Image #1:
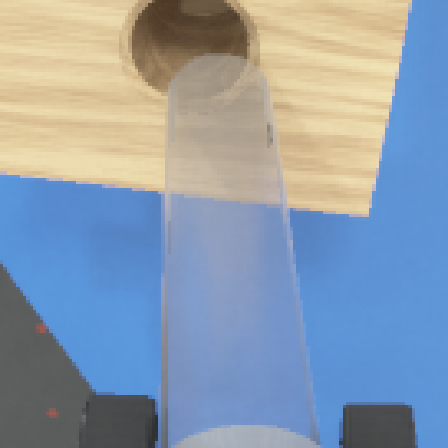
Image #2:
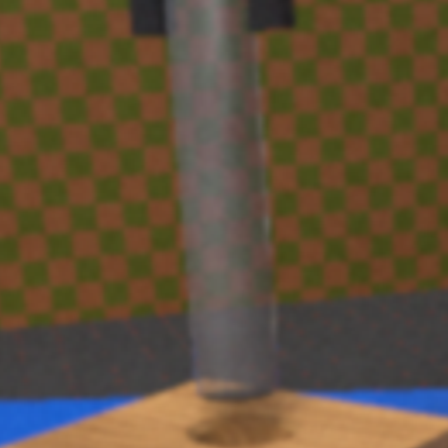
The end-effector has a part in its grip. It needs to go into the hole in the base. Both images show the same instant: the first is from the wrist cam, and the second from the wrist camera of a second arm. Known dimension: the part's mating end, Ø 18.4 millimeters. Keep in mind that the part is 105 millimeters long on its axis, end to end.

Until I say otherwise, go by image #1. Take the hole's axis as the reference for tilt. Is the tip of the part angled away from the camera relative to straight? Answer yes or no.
no

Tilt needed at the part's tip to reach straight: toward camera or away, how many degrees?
Away, 3°

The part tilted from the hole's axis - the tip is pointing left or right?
left

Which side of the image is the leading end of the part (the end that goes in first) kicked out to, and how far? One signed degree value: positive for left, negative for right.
4°

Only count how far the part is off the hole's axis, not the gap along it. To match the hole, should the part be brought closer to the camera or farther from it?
Closer

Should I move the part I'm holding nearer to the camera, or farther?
I should move it nearer.
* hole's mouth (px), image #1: (188, 50)
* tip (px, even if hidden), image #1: (219, 98)
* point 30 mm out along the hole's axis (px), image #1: (176, 122)
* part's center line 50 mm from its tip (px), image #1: (229, 269)
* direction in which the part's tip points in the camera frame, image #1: [-0.06, -0.57, 0.82]
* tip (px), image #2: (238, 394)
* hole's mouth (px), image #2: (243, 429)
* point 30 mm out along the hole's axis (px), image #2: (236, 292)
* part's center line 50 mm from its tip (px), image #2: (221, 166)
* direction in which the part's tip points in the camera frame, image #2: [0.07, 0.98, 0.16]
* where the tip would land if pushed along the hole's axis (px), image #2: (239, 418)
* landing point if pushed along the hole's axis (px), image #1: (220, 86)

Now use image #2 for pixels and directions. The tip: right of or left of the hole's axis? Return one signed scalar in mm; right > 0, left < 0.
-0.8
